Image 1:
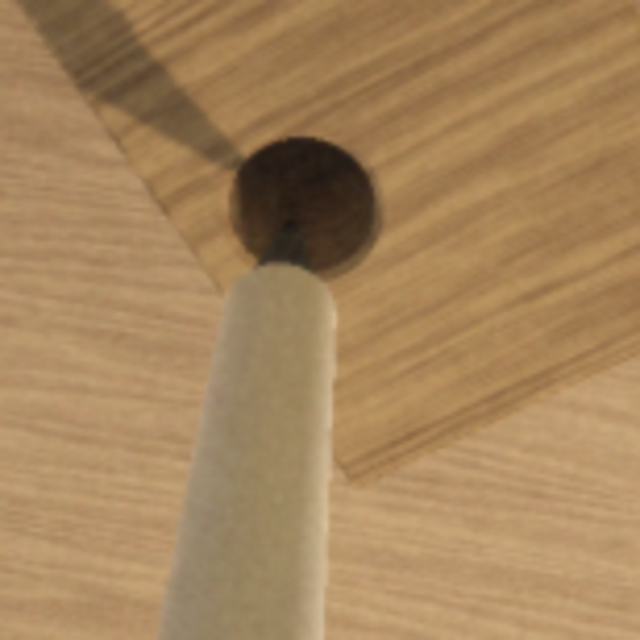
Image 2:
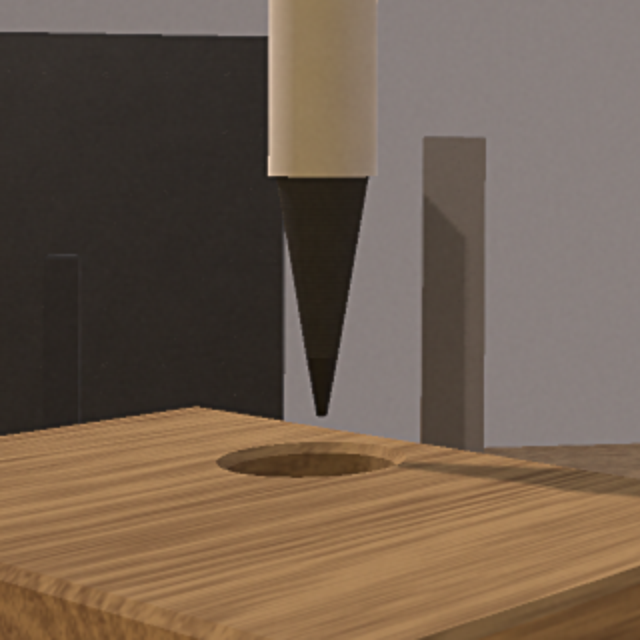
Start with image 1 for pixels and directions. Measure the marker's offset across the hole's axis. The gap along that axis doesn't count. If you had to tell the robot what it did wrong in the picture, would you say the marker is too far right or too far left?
I'd say it's too far left.
